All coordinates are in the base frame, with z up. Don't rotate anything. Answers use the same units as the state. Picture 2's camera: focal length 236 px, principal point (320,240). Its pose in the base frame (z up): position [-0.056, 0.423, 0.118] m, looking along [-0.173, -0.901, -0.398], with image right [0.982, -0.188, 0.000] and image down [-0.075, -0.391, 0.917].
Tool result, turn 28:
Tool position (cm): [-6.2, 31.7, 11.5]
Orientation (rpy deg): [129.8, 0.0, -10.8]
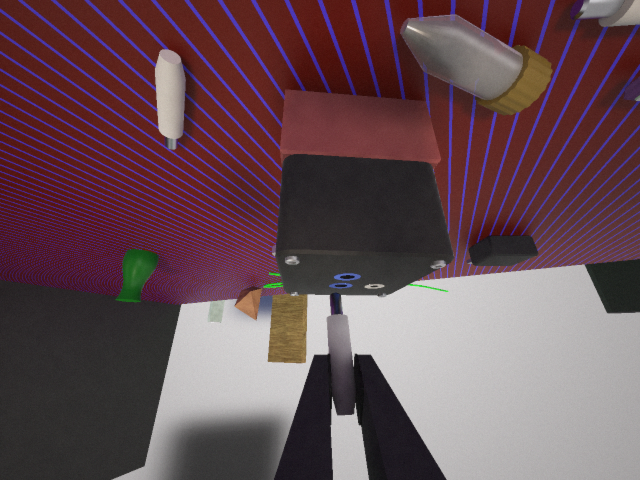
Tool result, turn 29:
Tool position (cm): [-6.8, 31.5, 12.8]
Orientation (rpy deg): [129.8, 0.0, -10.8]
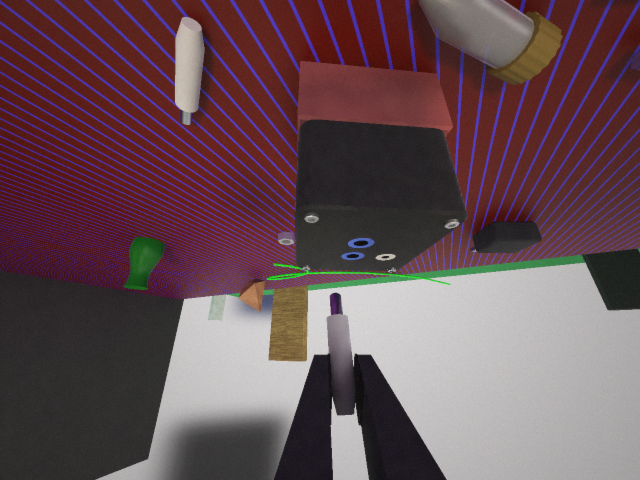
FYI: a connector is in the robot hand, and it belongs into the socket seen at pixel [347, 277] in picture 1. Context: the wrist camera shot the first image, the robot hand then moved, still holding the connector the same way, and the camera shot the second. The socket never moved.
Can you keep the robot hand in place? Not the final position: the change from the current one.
[0.0, 0.0, 0.0]

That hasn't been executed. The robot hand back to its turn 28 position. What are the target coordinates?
[-6.2, 31.7, 11.5]
